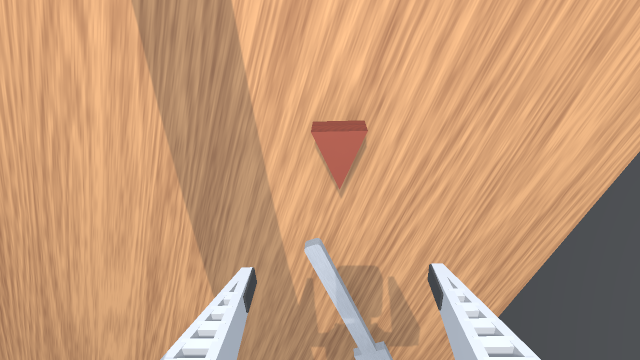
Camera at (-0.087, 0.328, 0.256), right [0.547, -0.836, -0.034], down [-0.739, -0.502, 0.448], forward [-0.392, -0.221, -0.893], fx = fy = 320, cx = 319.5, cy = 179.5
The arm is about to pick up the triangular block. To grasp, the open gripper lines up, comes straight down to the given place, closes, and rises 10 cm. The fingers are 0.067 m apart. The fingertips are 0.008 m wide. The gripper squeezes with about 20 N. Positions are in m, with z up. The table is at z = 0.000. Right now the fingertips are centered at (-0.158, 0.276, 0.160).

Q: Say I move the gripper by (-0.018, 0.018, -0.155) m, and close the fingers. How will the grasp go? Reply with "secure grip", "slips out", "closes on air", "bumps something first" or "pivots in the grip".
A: bumps something first
